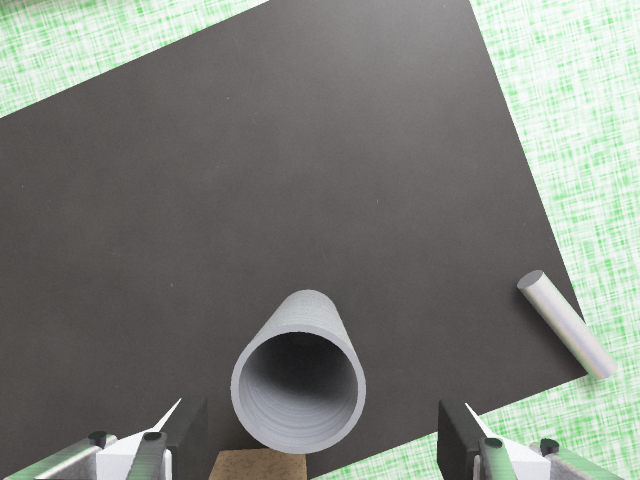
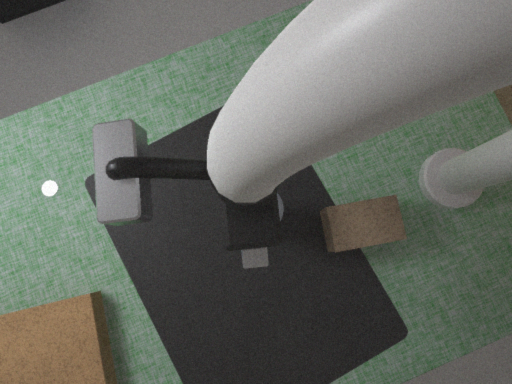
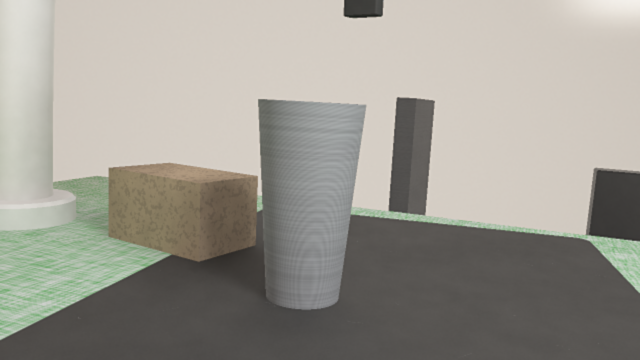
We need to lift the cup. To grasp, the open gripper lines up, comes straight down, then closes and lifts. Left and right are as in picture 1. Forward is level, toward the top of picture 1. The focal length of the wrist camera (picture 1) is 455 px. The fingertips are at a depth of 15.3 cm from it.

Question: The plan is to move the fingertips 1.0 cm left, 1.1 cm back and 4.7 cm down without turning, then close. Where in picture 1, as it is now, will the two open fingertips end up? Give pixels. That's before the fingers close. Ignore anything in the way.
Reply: (213, 395) and (388, 398)

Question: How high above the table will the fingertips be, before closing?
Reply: 11.8 cm

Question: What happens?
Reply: The fingers miss it, and close on air.

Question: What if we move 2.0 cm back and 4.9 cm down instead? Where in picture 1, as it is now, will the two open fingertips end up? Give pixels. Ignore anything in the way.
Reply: (237, 414) and (409, 417)
